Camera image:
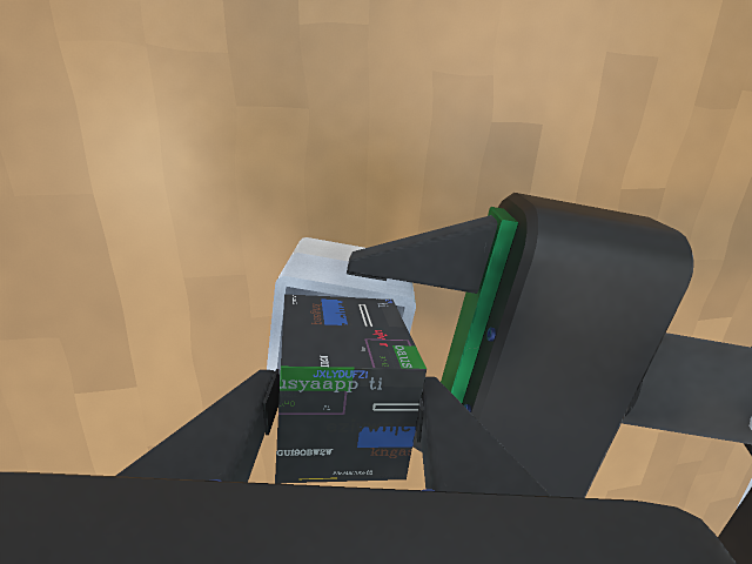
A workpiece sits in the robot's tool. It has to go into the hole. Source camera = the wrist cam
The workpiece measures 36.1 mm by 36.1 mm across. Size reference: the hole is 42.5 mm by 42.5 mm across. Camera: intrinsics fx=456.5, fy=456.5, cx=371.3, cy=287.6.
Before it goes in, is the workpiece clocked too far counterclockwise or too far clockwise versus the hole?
counterclockwise
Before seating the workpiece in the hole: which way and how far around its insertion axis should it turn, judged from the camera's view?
clockwise 3.2°
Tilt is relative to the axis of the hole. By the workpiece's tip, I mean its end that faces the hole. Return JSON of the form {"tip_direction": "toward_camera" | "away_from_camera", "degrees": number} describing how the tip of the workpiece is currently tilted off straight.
{"tip_direction": "away_from_camera", "degrees": 2.6}
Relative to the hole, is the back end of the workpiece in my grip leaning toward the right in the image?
Yes
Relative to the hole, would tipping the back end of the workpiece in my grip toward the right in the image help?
No
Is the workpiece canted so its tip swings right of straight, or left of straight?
Left
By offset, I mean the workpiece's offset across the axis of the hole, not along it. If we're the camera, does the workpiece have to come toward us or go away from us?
away from us
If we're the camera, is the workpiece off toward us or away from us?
toward us
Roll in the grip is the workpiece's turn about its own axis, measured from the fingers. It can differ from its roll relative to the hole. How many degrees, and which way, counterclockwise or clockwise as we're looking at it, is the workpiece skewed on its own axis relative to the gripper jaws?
5.0 degrees clockwise
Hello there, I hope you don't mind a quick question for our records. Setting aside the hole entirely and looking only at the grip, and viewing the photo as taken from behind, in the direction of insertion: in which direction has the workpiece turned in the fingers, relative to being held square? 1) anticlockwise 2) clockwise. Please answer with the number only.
2
